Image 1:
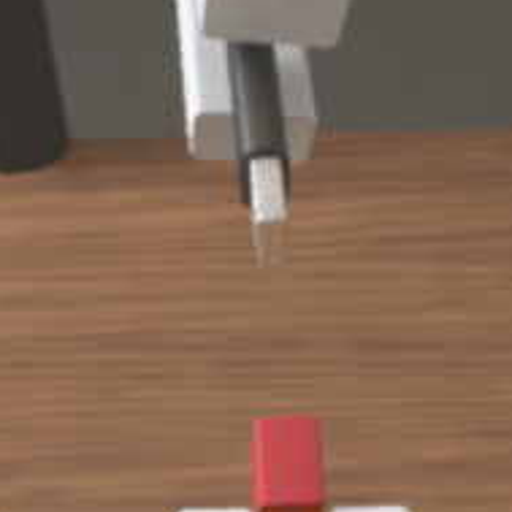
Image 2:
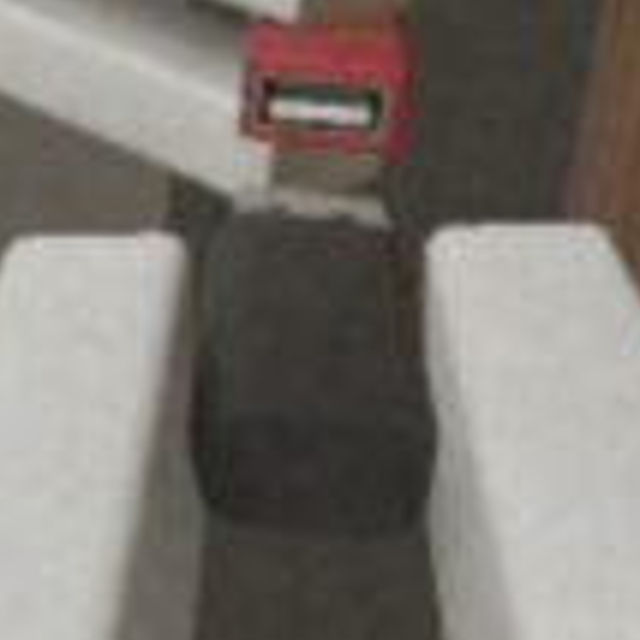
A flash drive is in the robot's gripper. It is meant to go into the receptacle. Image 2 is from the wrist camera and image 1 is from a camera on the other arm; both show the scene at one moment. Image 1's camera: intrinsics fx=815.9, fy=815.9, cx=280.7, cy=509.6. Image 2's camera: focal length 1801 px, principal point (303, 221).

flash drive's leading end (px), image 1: (272, 244)
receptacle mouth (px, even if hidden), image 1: (283, 439)
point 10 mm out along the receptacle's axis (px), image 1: (279, 378)
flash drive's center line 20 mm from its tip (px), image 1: (260, 145)
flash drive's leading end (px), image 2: (307, 217)
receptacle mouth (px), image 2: (320, 106)
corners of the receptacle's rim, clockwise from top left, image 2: (261, 76), (384, 88), (379, 135), (256, 123)
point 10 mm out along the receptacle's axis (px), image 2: (320, 134)
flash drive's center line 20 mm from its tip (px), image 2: (309, 298)
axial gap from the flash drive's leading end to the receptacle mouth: 33.4 mm
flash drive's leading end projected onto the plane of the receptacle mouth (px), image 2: (310, 107)
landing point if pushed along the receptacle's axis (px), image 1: (285, 436)
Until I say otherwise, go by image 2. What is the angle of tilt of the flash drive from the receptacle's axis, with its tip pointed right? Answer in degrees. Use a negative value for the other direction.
-1
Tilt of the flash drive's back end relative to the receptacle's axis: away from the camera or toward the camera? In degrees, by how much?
2° toward
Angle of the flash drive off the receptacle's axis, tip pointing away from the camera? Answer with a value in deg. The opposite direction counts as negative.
+2
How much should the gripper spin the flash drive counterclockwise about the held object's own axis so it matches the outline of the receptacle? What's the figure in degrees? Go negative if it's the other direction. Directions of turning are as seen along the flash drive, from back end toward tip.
+2
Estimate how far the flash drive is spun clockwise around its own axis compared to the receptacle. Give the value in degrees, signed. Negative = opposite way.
+2
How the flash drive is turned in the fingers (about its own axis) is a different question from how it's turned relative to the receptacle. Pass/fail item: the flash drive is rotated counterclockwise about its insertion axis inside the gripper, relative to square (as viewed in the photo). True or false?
False
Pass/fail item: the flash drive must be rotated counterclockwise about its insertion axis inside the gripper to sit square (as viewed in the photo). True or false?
True
